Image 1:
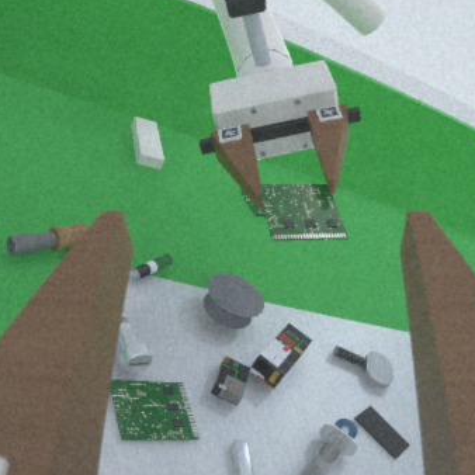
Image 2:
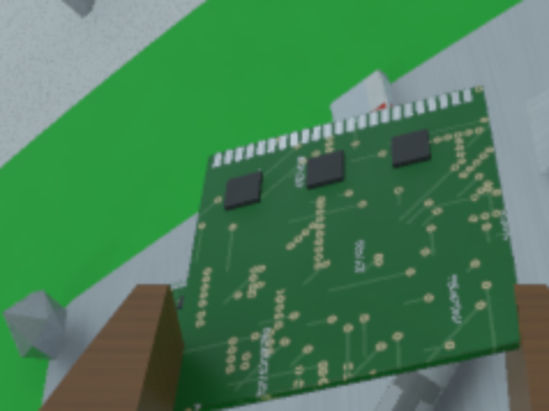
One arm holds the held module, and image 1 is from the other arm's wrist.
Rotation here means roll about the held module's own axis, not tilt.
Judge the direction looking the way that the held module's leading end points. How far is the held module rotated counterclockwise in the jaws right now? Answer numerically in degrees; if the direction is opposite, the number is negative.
16
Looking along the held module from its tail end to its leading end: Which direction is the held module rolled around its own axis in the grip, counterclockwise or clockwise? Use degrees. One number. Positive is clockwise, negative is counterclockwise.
-16
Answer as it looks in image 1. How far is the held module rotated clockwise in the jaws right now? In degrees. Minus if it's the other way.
16
